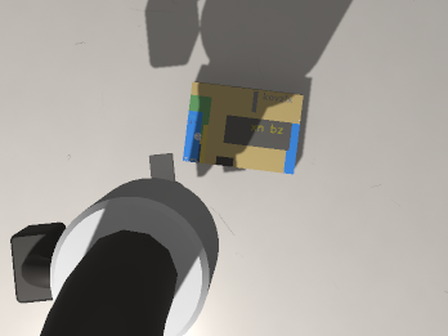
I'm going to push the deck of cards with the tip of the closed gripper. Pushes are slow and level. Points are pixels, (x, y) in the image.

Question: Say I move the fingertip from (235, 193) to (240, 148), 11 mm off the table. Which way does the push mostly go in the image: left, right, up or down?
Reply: up

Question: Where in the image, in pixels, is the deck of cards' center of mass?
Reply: (243, 127)

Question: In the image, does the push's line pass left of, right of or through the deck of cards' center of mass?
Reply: Through it

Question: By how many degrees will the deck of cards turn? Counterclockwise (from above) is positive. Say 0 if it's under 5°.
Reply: 0
